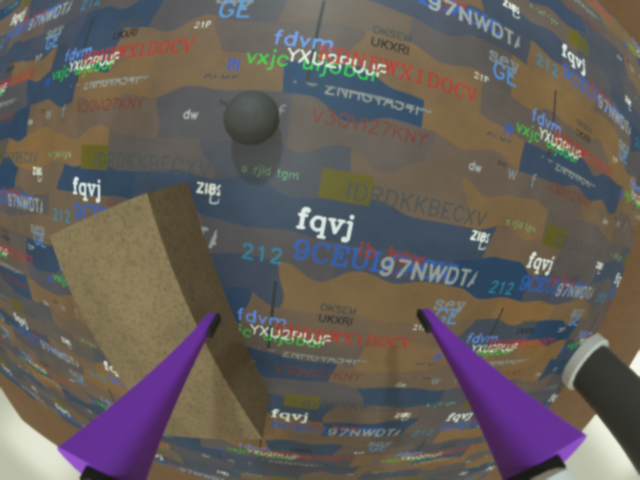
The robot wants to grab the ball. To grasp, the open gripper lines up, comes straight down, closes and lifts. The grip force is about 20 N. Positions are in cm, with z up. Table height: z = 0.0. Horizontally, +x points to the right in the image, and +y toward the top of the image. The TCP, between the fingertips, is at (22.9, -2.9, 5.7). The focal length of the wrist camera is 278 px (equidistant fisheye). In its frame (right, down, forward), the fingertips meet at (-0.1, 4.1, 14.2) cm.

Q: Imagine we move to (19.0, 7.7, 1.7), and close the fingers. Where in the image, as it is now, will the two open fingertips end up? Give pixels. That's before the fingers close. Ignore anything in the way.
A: (172, 127) and (344, 113)

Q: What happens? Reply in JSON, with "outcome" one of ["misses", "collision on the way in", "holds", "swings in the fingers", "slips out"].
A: {"outcome": "holds"}
